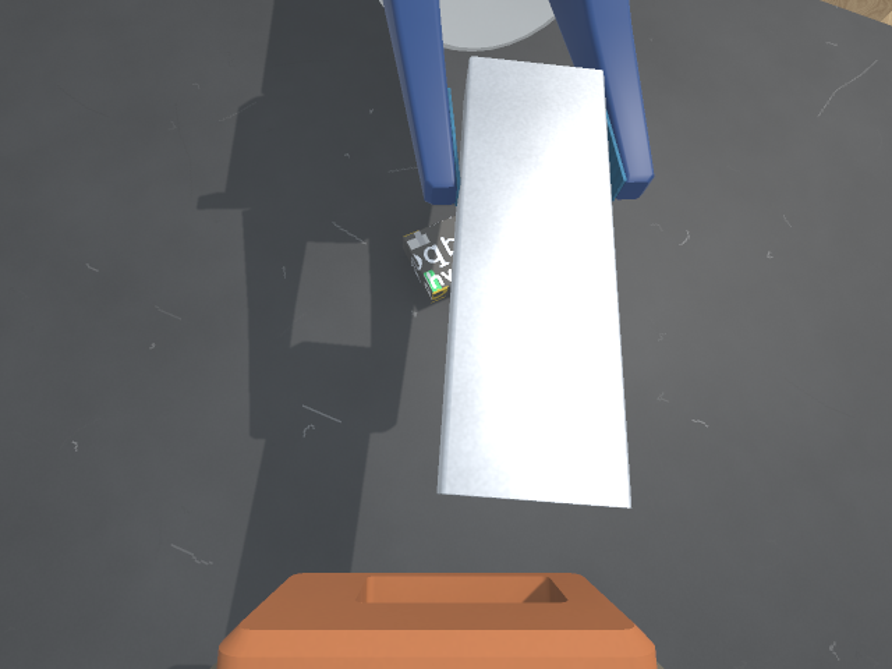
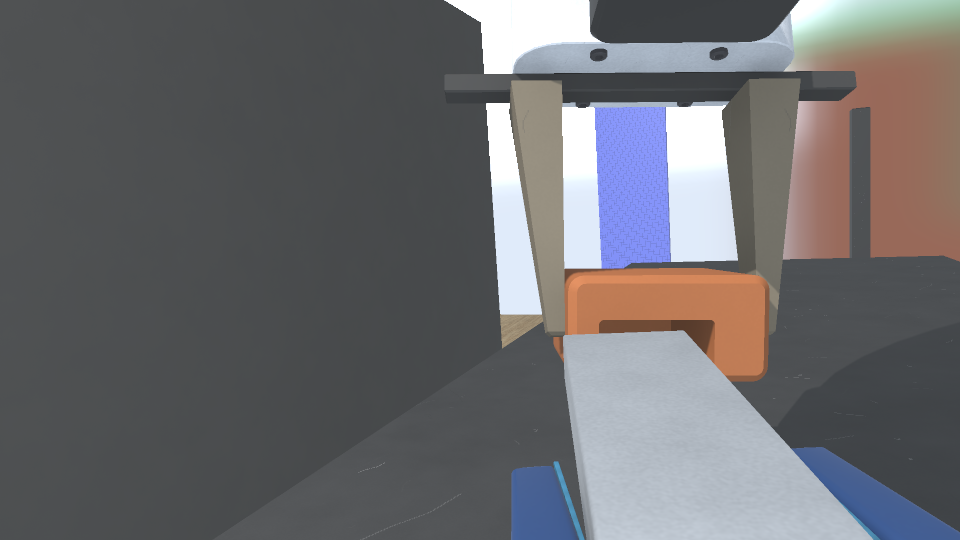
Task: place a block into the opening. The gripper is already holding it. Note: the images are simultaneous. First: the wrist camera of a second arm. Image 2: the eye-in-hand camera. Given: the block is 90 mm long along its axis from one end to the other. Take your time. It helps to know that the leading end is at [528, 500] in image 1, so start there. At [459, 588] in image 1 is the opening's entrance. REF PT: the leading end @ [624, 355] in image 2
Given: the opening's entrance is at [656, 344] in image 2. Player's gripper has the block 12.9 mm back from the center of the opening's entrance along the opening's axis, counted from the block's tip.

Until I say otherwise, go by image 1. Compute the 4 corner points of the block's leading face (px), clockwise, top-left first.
[436, 493], [440, 493], [633, 508], [602, 506]

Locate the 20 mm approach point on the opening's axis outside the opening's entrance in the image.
[458, 456]

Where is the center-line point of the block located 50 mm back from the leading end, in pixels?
[529, 236]

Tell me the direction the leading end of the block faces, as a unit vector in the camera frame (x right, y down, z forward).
[-0.07, 0.94, -0.33]

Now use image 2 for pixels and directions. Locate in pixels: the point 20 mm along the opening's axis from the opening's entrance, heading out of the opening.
[679, 358]

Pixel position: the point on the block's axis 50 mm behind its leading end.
[665, 444]

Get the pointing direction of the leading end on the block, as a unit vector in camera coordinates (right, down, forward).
[0.09, -0.17, 0.98]

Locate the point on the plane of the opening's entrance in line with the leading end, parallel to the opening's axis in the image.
[613, 346]

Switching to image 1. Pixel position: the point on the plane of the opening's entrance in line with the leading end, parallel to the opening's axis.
[531, 586]

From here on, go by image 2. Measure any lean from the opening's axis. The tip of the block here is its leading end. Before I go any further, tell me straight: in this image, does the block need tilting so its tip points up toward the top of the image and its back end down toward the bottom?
No

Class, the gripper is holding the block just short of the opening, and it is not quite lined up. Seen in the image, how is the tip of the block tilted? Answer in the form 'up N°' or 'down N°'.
up 7°

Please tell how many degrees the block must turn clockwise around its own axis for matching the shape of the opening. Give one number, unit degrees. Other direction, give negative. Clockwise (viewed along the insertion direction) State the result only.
+3

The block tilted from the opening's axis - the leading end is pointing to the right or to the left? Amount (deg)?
Right, 4°

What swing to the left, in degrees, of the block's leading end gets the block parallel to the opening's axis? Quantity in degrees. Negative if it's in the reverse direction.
+4

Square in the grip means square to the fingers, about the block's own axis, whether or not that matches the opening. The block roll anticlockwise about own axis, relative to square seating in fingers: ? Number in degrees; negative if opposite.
+1
